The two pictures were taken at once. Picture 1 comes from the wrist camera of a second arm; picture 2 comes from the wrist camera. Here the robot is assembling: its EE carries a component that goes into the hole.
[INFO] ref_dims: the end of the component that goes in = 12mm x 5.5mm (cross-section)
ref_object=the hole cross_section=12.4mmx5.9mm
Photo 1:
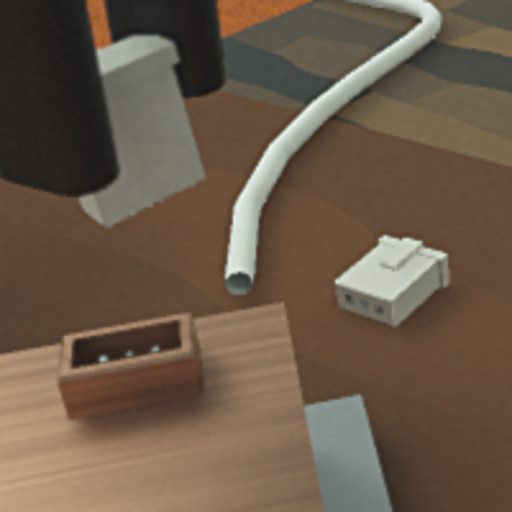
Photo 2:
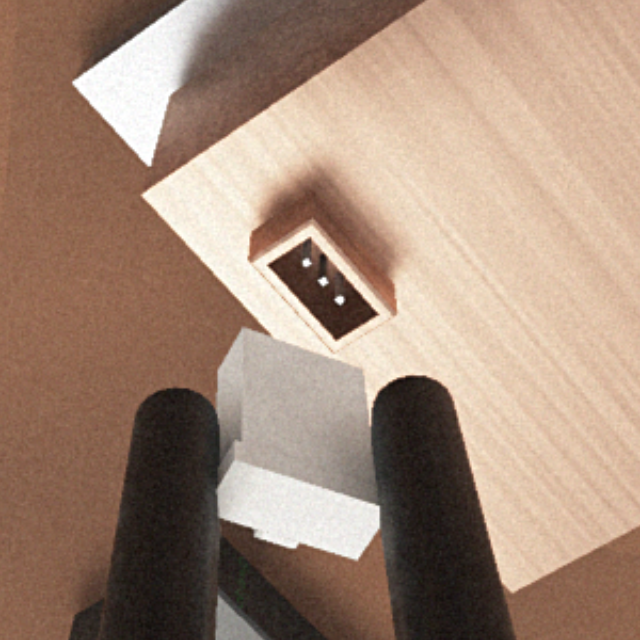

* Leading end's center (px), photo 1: (145, 195)
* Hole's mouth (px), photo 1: (126, 343)
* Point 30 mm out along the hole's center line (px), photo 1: (64, 106)
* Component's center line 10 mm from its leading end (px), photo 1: (117, 113)
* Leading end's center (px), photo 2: (290, 367)
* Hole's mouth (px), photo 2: (323, 290)
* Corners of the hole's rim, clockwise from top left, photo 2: (265, 264), (310, 236), (379, 314), (335, 341)
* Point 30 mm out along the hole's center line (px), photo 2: (323, 508)
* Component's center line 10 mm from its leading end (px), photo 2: (294, 453)
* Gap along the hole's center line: 1.88 cm
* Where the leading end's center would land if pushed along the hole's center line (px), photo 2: (295, 248)
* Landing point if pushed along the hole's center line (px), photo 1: (178, 337)
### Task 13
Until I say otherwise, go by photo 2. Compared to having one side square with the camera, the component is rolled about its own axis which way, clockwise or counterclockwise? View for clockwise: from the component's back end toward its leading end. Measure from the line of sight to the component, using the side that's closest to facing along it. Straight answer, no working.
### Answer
Clockwise
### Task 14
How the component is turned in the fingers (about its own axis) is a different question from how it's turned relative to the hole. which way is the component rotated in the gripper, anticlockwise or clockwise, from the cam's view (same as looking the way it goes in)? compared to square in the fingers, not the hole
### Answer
clockwise
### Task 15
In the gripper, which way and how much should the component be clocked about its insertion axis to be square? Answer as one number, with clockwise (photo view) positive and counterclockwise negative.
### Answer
-28°
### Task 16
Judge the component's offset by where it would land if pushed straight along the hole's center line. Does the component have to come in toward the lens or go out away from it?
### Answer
out
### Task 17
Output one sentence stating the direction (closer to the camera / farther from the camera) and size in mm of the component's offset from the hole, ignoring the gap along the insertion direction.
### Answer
The component is 5.2 mm closer to the camera.
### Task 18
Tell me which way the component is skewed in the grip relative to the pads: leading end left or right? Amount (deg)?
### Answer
0 degrees
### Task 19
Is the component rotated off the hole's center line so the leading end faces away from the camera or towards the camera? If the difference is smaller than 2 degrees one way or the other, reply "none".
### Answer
Towards
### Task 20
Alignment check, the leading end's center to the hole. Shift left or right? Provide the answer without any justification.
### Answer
Right
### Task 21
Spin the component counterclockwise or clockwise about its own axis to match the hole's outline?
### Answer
Clockwise
